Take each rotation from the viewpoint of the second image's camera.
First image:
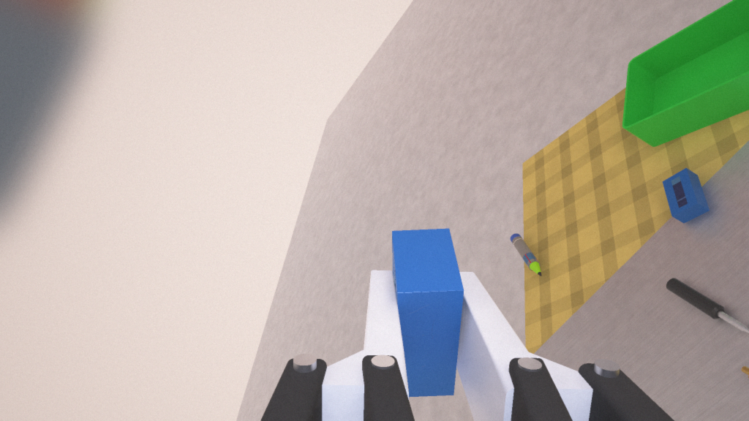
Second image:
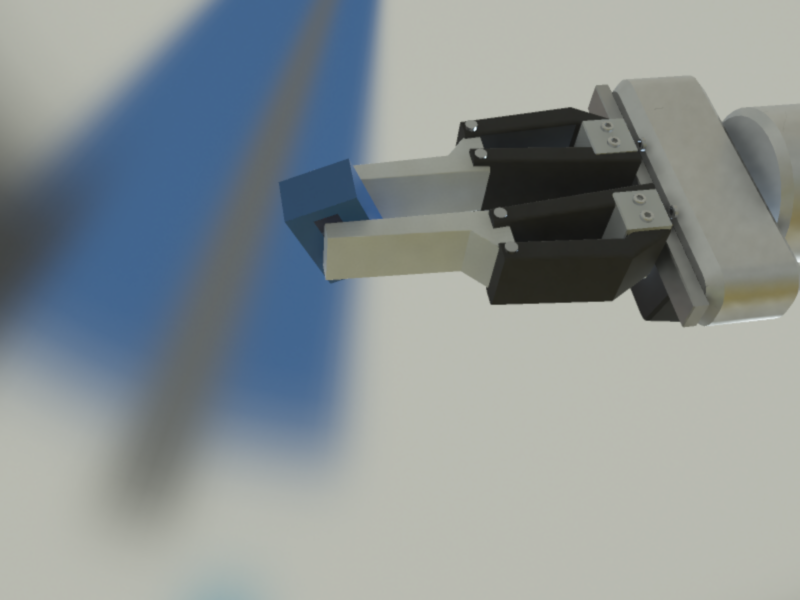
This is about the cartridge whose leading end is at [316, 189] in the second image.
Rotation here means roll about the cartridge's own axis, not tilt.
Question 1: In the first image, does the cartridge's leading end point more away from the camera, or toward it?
Away
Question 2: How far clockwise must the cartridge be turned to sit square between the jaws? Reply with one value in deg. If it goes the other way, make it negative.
-1
